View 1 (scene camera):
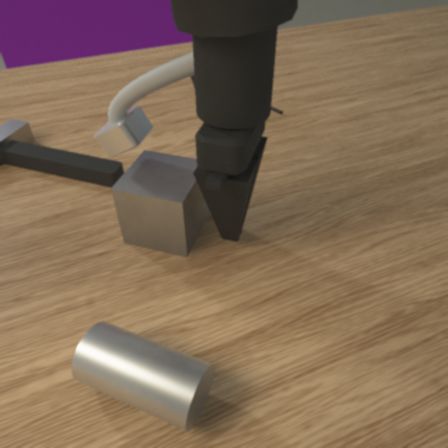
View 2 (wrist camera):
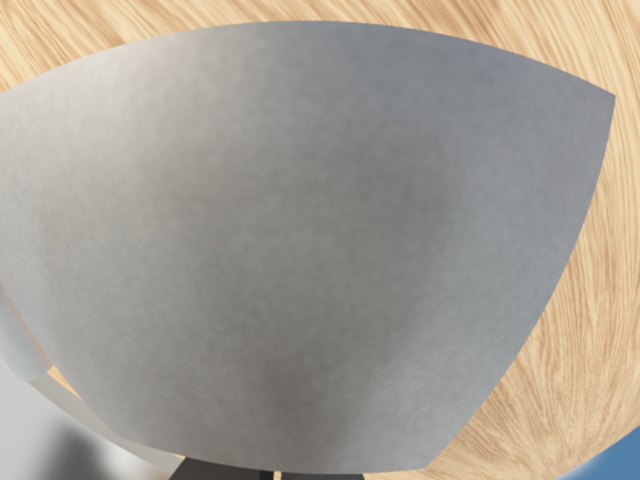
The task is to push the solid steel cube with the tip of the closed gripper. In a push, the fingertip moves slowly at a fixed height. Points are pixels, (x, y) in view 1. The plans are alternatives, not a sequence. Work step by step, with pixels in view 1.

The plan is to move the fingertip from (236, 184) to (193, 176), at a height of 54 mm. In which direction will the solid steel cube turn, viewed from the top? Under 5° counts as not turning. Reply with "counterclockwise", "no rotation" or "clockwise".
Center of mass: (165, 202)
Looking along the push, its line passes 16 mm right of the center of mass.
Pushing on the right turns it counterclockwise.
Answer: counterclockwise

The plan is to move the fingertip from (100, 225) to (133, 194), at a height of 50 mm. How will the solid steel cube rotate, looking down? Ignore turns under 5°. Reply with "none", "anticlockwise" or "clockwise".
Center of mass: (165, 202)
Looking along the push, its line passes 17 mm left of the center of mass.
Pushing on the left turns it clockwise.
Answer: clockwise
